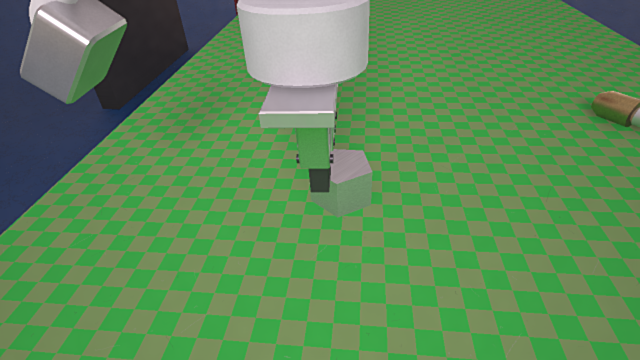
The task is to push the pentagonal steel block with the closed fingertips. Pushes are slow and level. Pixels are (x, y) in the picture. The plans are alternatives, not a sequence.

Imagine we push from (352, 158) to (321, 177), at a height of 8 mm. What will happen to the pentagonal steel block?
It slides, and turns counterclockwise by about 30° (seen from above).

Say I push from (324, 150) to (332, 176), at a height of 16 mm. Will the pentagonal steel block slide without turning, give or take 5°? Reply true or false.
false

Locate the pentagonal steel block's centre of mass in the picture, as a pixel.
(341, 180)
